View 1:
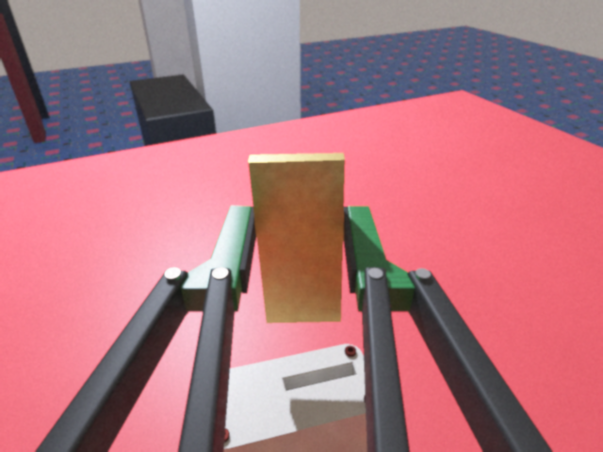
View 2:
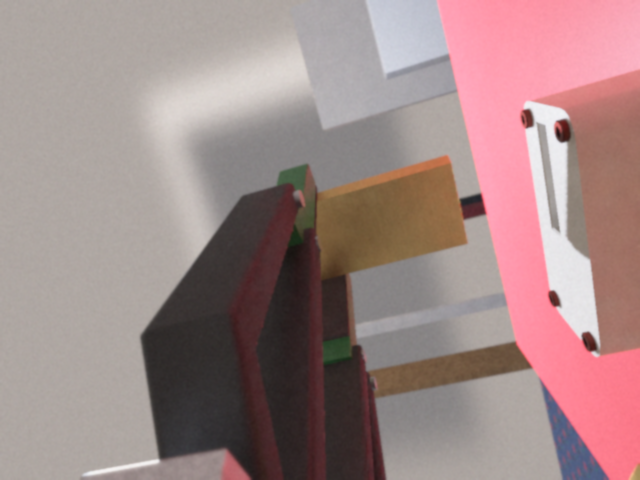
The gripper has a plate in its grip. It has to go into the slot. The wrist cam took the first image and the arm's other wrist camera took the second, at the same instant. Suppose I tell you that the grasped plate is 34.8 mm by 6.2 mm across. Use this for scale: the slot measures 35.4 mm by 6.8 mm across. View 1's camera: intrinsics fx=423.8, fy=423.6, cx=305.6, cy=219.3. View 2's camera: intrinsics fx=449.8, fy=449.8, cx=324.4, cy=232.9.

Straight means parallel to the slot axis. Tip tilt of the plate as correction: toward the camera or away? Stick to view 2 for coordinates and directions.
As correction, the tip should be tilted 2° away from the camera.

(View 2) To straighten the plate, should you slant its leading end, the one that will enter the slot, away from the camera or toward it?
away

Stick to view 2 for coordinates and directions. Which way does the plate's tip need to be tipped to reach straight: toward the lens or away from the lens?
Away from the lens, by 2°.

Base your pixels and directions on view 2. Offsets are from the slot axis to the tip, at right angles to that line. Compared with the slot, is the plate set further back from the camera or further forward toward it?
Further back
